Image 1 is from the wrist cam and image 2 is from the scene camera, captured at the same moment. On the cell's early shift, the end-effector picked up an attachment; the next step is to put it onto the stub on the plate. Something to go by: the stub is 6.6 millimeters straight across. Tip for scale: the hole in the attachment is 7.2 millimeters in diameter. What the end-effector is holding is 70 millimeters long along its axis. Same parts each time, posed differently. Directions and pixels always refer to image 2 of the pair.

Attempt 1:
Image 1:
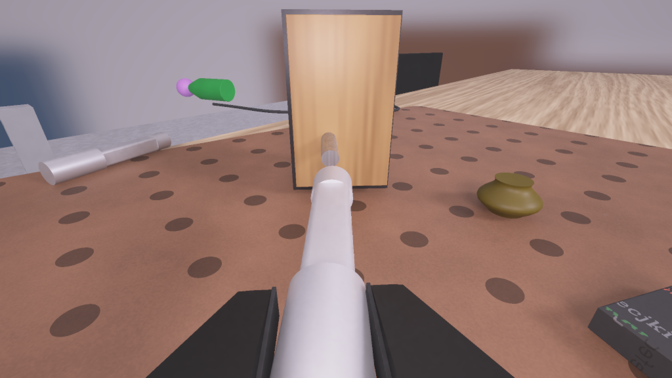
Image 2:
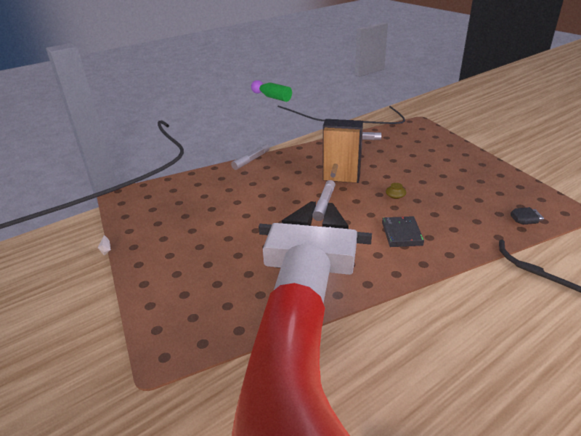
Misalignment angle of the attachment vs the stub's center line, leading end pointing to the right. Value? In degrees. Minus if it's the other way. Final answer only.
3
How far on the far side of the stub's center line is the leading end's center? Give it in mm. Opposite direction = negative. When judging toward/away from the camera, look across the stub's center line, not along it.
-0.2
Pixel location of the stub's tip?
(332, 175)
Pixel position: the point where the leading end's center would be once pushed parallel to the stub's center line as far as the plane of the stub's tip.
(332, 175)

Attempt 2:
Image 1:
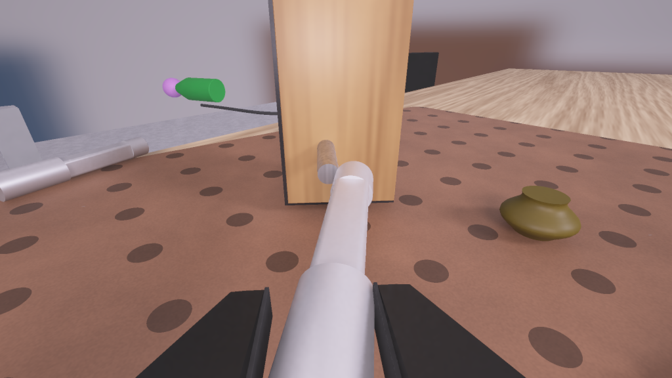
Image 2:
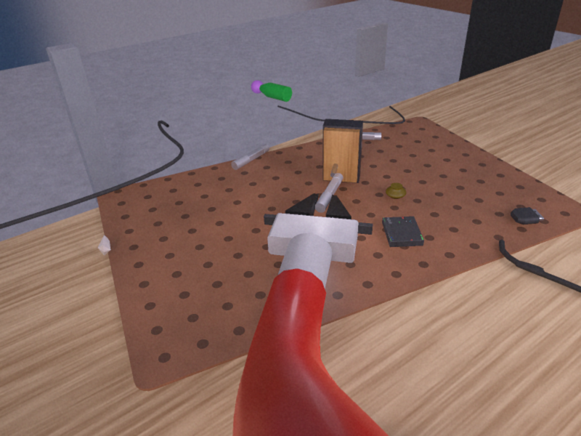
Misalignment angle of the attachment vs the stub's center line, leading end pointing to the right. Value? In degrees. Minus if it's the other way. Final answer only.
10
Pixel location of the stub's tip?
(332, 175)
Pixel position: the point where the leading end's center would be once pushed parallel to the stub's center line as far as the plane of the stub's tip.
(338, 176)
